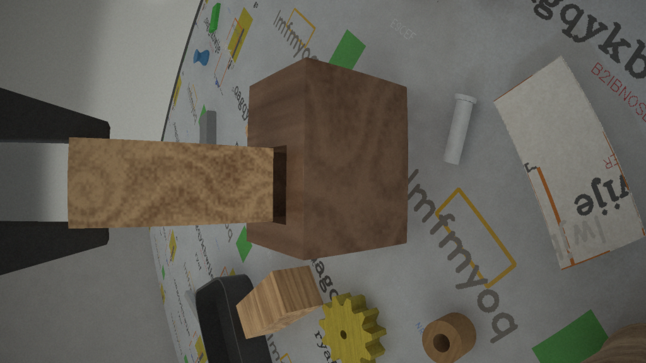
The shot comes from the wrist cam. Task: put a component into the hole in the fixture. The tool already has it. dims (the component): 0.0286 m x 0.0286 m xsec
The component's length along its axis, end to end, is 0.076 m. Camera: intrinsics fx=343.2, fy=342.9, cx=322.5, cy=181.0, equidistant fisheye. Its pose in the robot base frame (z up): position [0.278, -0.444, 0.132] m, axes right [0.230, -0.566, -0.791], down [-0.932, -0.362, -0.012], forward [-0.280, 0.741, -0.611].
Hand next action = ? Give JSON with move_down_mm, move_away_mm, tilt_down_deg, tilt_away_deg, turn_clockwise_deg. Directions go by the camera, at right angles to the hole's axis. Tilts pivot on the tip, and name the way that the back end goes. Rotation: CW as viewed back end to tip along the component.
{"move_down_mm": 0.0, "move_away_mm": 0.2, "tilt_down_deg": 0, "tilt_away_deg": 0, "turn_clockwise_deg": 0}

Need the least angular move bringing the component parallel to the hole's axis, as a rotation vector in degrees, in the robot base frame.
[0, 0, 0]

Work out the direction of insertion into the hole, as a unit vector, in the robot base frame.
[0.00, 0.00, -1.00]

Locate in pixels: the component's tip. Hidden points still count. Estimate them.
(256, 184)

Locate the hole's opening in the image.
(267, 184)

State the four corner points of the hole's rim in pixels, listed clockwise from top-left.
(251, 150), (286, 144), (286, 225), (251, 217)

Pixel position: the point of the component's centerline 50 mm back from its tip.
(138, 183)

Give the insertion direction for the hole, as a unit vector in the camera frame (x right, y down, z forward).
[0.79, 0.01, 0.61]

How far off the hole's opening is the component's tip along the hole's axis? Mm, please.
5 mm

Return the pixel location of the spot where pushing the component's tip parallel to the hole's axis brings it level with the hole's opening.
(267, 184)
